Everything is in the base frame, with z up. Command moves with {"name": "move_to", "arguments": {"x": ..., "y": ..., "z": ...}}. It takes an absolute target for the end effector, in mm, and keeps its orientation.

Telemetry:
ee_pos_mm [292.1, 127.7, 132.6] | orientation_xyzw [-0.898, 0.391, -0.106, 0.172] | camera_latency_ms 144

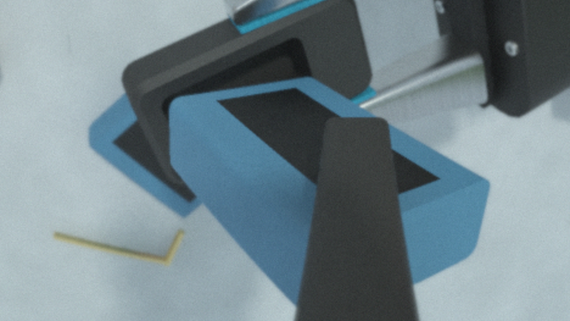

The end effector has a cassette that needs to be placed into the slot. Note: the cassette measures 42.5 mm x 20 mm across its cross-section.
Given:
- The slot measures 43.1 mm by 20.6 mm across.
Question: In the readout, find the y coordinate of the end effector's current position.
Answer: 127.7
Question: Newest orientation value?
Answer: [-0.898, 0.391, -0.106, 0.172]
